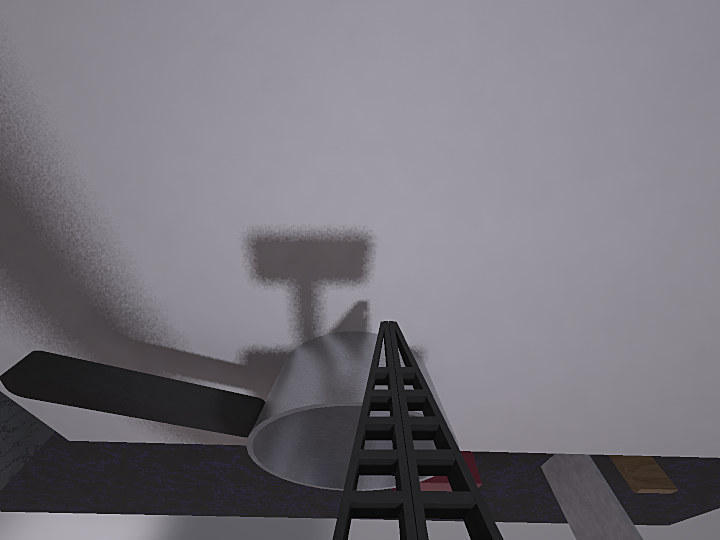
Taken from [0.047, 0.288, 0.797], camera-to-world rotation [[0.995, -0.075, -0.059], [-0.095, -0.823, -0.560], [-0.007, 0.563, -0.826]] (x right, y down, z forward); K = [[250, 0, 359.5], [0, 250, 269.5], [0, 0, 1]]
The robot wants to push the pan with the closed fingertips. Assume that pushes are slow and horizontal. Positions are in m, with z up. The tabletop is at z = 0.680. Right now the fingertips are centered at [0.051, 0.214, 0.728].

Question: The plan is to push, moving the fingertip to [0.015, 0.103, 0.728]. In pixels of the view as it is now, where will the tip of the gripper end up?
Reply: [339, 448]

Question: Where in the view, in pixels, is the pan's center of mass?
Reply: [343, 402]

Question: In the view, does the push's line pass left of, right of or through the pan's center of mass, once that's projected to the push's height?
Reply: Through it

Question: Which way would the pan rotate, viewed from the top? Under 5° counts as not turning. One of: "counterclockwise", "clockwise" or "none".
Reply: none

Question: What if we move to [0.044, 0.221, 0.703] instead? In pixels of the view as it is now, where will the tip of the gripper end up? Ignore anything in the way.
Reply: [367, 275]

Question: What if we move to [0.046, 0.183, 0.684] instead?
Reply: [376, 307]

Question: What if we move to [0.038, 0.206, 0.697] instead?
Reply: [358, 293]
